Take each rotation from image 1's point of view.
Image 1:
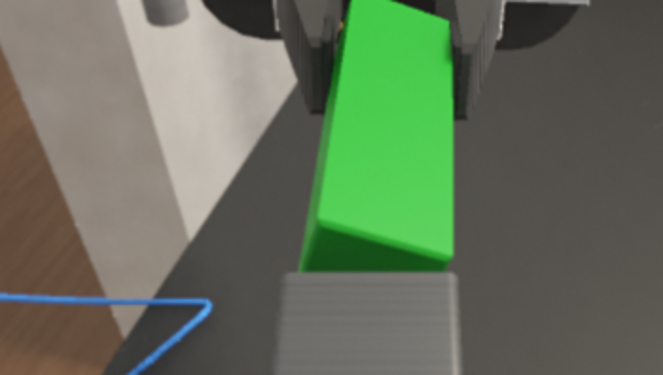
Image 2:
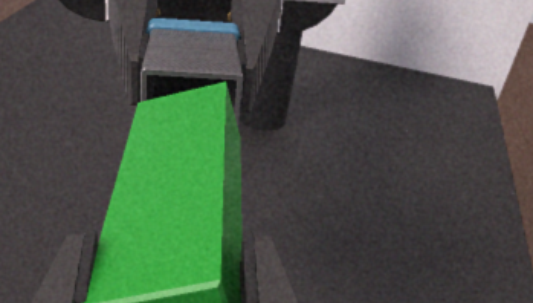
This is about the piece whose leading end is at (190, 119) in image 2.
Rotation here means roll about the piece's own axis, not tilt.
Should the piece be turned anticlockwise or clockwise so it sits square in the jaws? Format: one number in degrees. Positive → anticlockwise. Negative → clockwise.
16

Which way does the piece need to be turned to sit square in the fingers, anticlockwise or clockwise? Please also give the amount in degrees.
16° anticlockwise

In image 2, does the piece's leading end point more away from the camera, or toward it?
Away
